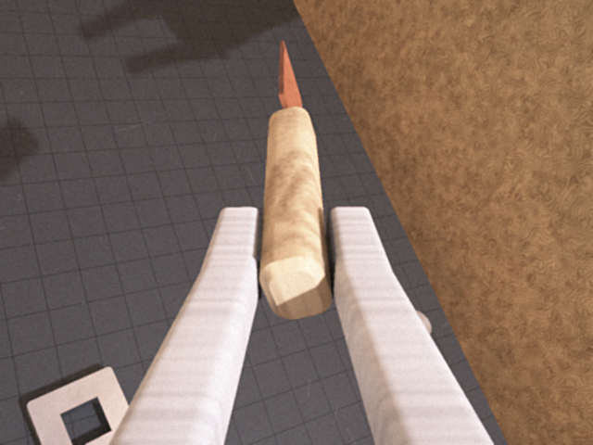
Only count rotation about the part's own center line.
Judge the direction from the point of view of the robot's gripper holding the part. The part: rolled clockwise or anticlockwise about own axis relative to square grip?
anticlockwise

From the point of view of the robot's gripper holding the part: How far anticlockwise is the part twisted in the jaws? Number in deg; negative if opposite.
17

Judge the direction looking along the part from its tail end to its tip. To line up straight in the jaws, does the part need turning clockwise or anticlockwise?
clockwise
